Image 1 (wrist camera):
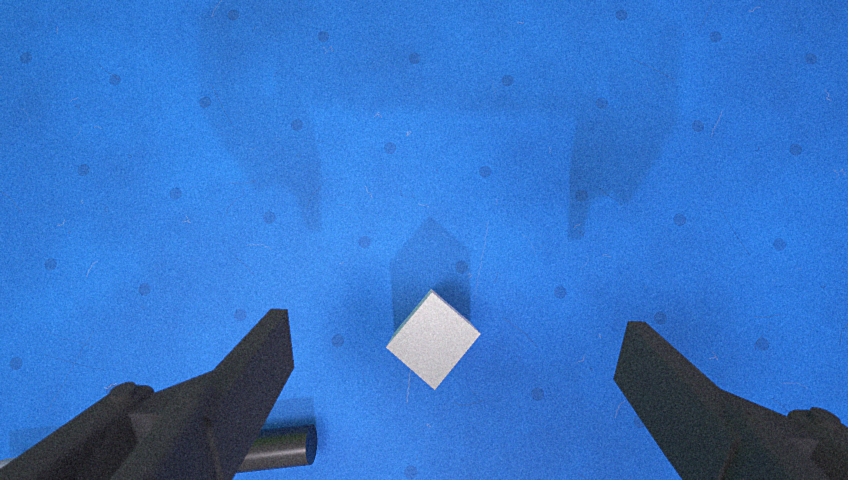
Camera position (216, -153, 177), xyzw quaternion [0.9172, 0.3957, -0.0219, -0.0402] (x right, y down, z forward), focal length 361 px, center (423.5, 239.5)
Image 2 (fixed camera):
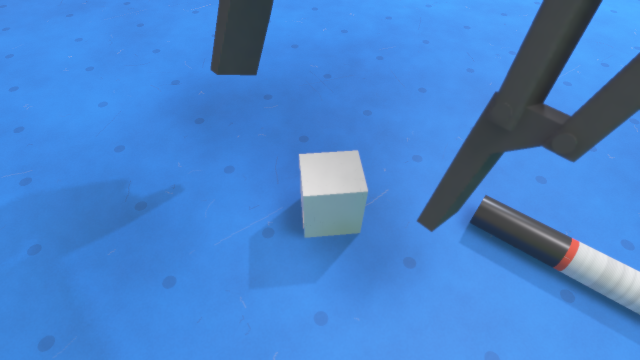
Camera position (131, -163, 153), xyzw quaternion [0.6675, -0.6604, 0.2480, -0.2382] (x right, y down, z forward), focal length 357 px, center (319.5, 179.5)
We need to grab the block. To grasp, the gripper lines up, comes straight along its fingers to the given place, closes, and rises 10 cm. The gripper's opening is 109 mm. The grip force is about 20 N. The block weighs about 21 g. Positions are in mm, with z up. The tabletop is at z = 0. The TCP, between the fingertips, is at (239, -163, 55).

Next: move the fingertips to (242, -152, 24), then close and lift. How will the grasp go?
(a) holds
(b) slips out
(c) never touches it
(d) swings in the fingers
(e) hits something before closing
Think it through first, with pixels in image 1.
Open fingertips: (342, 312) and (603, 321)
Their height above the table: 24 mm
Way in: clear.
The fingers overlap it by 16 mm from their tips.
Width at the pads: 34 mm
Once gripped, the pads press on it head-on.
Weight: about 21 g
Center of mass: (432, 333)
The pads can hold that.
Answer: a

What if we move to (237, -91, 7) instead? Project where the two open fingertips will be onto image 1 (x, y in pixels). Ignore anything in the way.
(439, 212) and (669, 219)

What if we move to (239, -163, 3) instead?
(332, 319) and (561, 327)

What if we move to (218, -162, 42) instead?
(268, 288) and (560, 298)

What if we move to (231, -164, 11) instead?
(314, 310) and (554, 318)
